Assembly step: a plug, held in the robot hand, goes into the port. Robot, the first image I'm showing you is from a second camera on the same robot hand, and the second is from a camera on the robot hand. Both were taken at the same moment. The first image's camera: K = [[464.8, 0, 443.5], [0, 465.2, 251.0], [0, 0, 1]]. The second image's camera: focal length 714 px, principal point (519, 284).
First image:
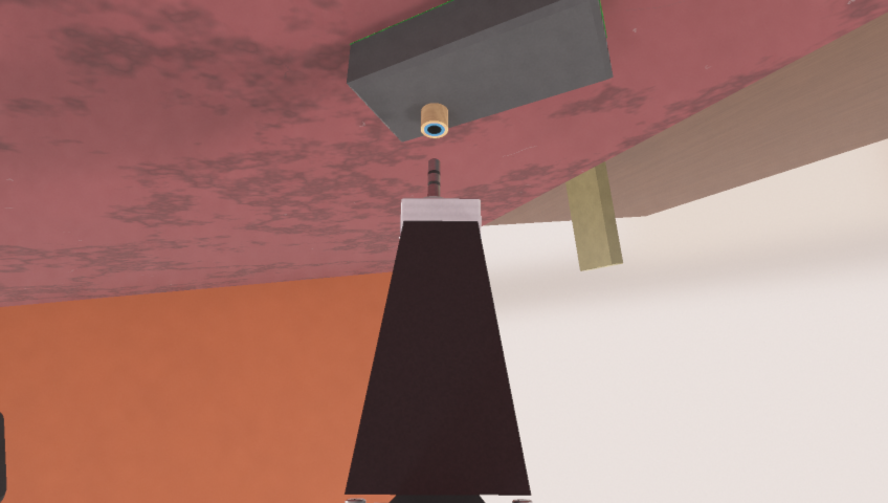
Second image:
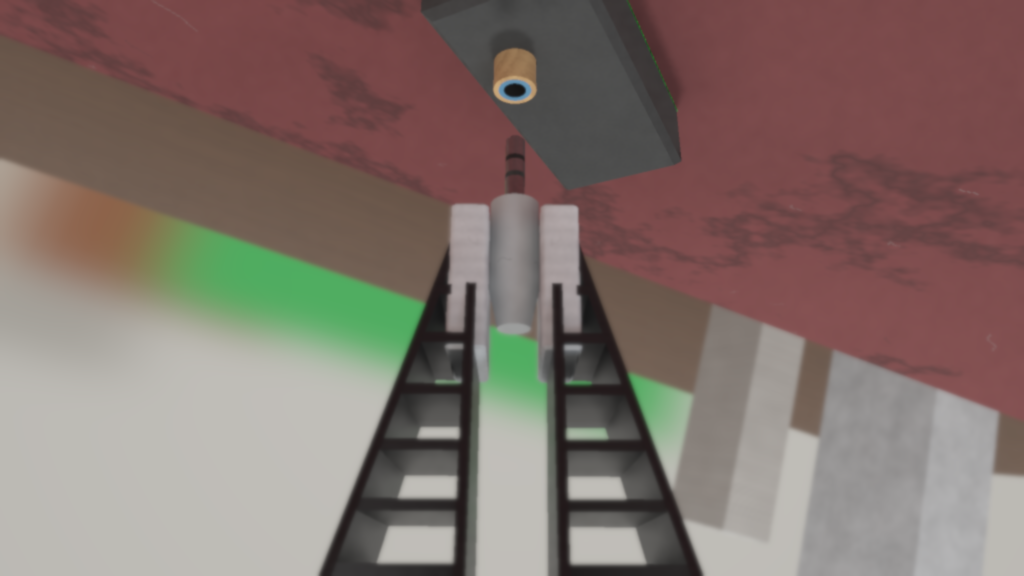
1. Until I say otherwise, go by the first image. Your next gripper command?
It's lined up and straight, so guide it straight in.
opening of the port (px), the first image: (434, 129)
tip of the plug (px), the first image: (434, 160)
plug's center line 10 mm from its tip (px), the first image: (433, 191)
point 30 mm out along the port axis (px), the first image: (433, 220)
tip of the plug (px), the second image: (515, 139)
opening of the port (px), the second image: (514, 90)
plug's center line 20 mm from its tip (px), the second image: (514, 236)
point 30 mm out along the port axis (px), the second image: (513, 231)
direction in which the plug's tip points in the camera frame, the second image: [0.00, -0.92, 0.39]
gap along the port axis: 11.0 mm
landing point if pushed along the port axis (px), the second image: (515, 90)
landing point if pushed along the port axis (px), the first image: (434, 129)
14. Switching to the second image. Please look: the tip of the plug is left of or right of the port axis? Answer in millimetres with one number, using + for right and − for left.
0.2
